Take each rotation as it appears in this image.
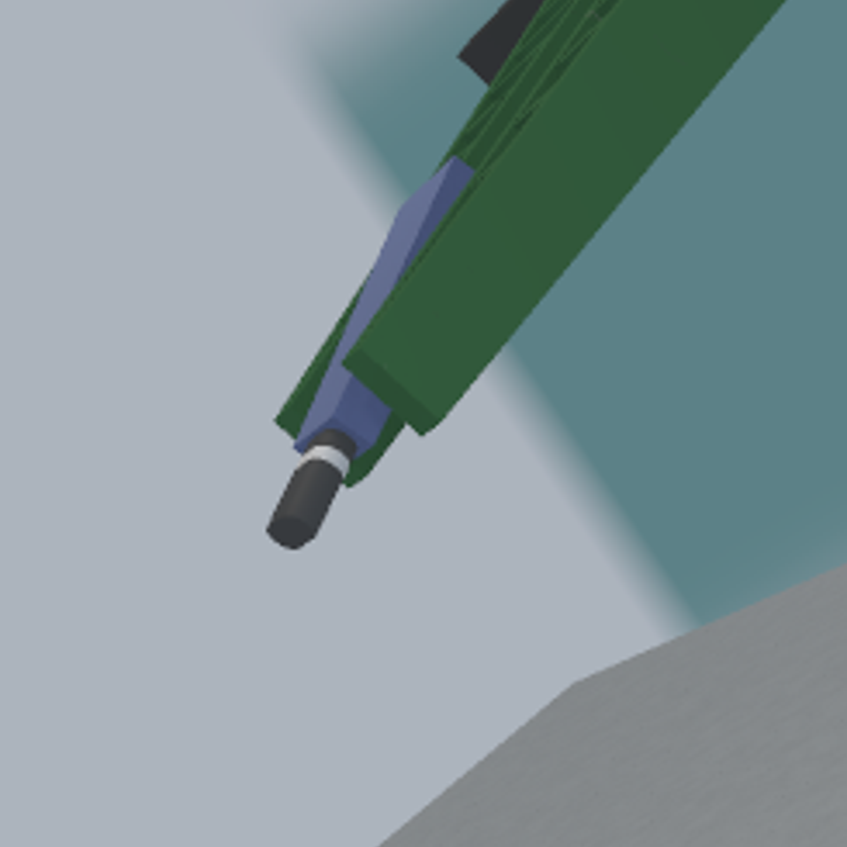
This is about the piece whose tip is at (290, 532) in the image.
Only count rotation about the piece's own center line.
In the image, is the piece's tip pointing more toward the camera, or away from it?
toward
